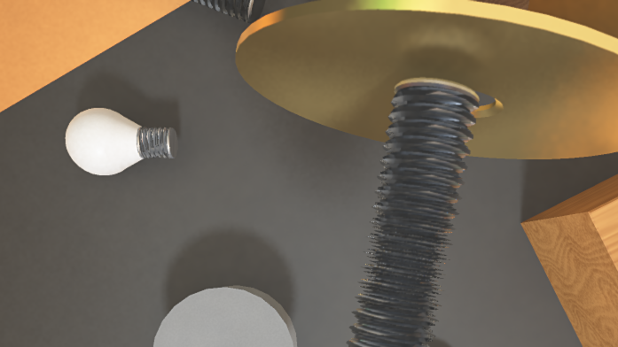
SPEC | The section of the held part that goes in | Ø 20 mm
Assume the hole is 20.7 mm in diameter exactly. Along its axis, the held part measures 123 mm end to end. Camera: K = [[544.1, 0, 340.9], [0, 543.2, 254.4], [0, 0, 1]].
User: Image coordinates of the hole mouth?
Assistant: (454, 103)

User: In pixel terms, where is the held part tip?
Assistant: (436, 92)

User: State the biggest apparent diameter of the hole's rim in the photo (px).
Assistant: 81 px

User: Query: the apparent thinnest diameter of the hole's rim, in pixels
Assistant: 24 px

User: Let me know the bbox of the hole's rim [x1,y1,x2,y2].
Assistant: [414, 89, 494, 115]

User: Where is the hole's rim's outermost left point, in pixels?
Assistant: (414, 97)

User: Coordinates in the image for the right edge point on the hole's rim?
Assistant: (494, 108)

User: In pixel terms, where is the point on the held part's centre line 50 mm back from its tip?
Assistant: (396, 308)

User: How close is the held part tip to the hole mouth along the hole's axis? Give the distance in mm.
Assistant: 3.7 mm

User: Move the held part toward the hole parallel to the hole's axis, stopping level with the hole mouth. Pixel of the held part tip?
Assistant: (439, 76)

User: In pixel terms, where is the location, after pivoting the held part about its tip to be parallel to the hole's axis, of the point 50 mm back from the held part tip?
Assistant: (397, 308)

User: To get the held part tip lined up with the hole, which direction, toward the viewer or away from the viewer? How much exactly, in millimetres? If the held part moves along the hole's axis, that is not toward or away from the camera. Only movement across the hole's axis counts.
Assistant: away, 18.5 mm

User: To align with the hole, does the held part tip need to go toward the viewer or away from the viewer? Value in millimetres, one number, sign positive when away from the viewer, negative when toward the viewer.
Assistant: 18.5
